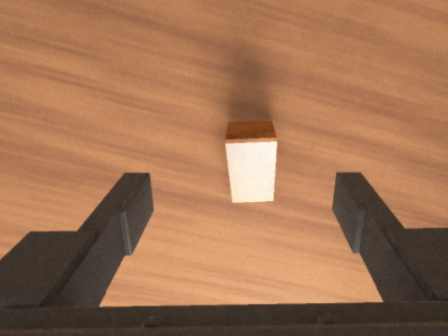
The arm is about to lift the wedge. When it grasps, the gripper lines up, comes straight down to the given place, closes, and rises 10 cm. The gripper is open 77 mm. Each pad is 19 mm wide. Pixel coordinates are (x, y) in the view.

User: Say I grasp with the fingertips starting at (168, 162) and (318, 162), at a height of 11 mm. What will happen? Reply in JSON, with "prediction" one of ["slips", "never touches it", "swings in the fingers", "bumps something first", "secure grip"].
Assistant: {"prediction": "secure grip"}
